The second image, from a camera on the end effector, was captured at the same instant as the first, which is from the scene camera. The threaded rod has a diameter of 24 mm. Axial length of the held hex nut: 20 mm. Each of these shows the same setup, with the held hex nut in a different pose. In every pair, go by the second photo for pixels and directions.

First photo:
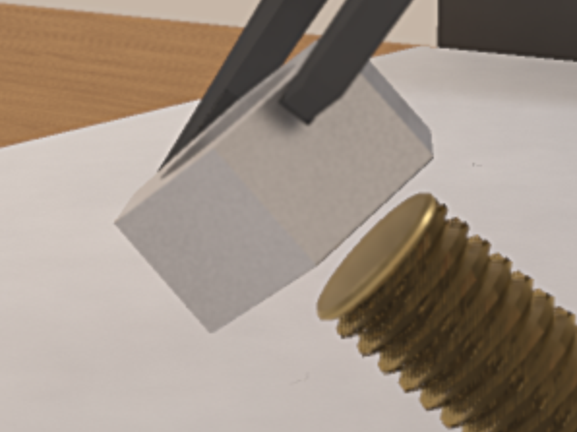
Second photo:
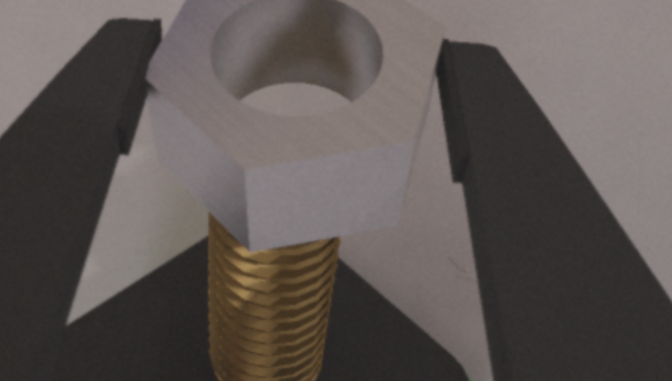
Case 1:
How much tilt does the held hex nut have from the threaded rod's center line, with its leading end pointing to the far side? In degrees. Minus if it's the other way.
8
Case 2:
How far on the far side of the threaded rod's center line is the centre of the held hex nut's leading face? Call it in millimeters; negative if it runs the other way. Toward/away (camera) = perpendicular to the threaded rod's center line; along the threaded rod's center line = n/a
1
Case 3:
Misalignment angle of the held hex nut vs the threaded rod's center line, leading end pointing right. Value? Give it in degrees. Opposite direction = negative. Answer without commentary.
3
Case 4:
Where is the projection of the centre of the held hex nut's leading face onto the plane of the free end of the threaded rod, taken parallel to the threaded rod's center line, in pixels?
[292, 167]

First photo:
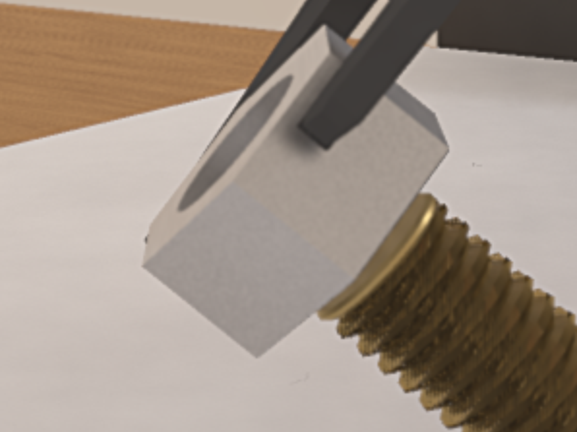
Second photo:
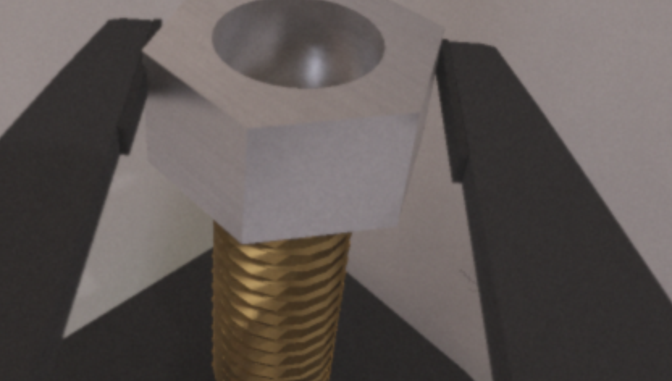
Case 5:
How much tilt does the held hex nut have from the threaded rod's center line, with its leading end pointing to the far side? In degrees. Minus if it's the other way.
-2
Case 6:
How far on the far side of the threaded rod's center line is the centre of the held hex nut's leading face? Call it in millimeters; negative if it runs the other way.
0
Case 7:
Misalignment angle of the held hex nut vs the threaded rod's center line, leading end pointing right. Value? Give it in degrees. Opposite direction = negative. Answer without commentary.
0
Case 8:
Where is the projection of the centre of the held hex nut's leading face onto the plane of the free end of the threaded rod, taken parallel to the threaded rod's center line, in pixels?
[287, 166]

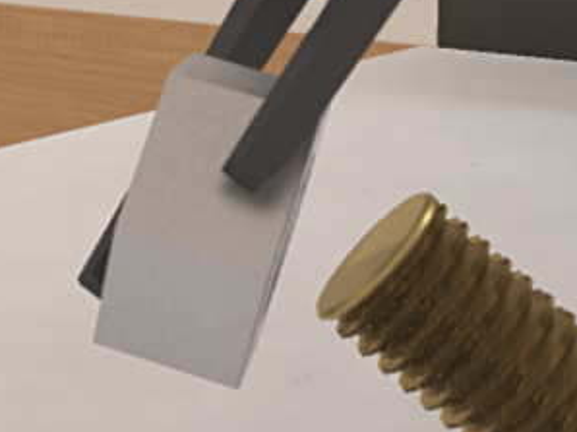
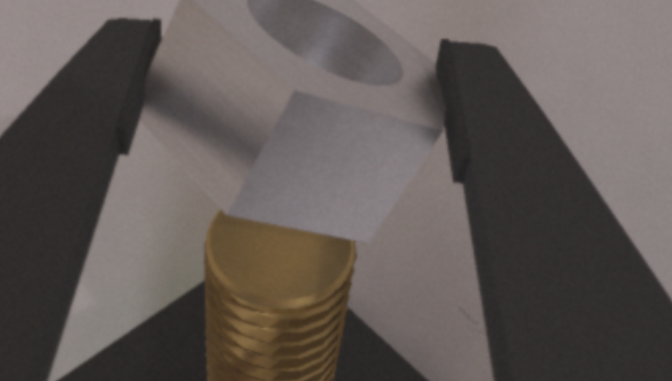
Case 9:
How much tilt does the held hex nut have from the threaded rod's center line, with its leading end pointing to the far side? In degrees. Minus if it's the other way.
-15
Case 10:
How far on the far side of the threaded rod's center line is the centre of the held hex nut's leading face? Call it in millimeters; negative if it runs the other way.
9
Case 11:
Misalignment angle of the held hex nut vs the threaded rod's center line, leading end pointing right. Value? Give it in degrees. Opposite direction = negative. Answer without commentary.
-22
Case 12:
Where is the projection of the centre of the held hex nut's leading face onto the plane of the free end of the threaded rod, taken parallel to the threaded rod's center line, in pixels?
[263, 193]

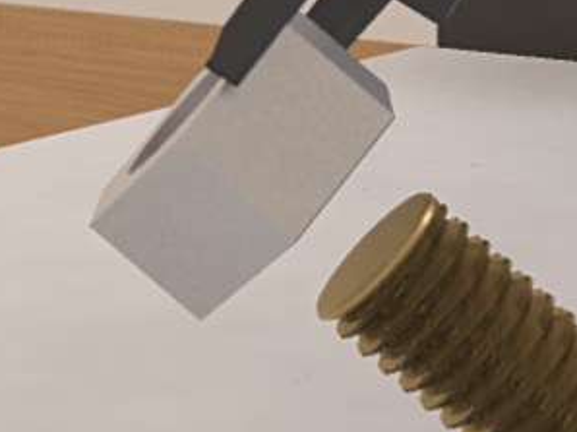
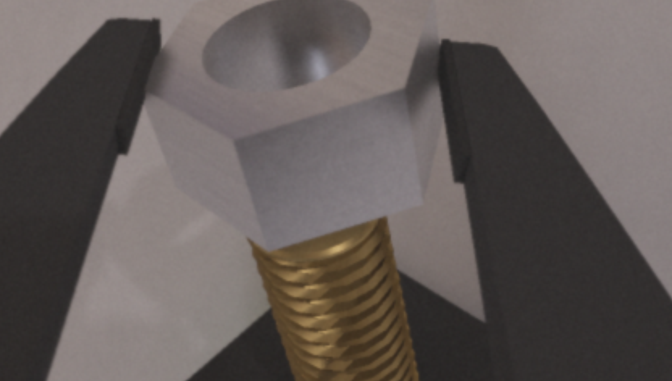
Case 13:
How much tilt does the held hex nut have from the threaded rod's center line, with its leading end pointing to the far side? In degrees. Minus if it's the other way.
0
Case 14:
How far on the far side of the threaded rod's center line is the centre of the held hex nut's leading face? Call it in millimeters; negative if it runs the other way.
0
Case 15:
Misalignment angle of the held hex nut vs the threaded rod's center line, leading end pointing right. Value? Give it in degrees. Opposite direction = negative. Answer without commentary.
0
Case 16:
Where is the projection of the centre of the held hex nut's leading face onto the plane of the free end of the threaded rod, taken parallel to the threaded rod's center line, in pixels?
[325, 201]

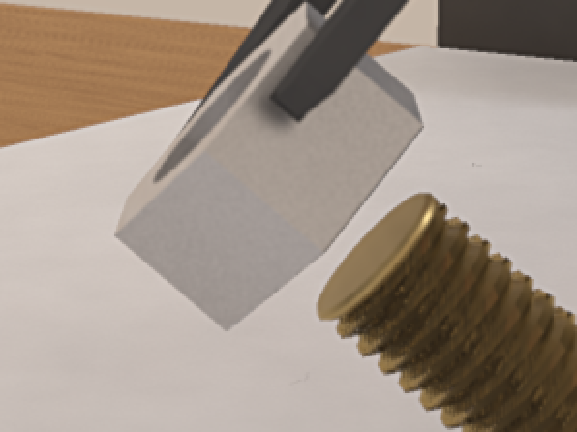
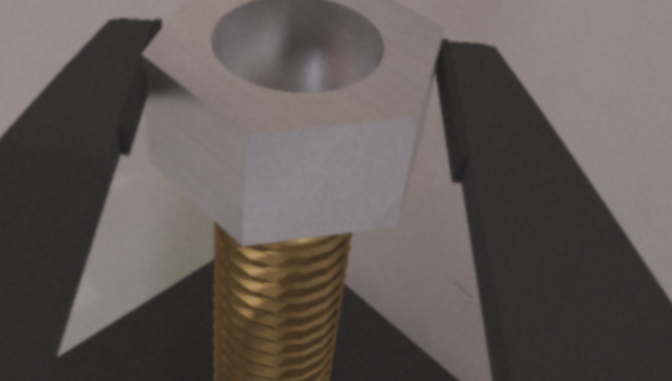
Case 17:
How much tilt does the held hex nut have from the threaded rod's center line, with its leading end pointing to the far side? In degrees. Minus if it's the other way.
0
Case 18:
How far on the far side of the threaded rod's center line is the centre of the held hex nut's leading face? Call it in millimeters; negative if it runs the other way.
0
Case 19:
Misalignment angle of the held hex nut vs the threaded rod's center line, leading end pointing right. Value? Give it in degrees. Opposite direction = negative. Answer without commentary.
0
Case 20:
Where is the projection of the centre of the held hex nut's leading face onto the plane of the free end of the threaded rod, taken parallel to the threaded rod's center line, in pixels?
[286, 187]

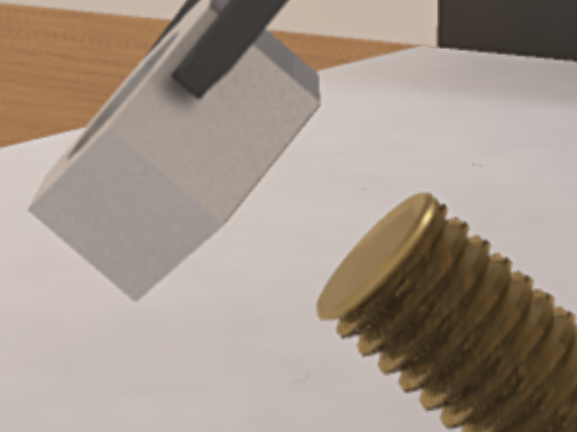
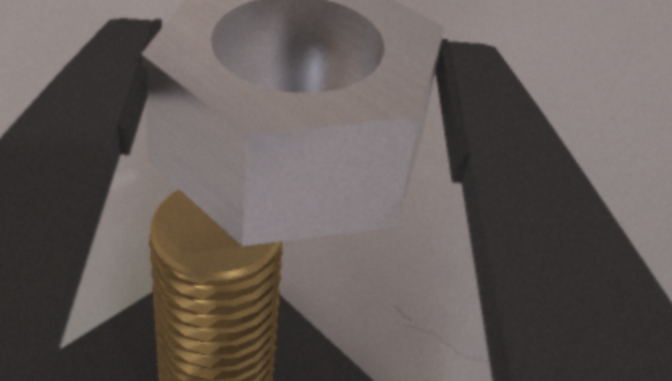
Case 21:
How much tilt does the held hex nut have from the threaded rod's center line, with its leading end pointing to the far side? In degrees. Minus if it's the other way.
0
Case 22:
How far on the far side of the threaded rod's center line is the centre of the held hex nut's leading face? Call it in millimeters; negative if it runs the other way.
-1
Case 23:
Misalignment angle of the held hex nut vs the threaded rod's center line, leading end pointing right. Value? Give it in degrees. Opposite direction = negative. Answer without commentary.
0
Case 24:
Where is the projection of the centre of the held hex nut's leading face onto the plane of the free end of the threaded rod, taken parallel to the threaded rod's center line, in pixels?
[282, 231]
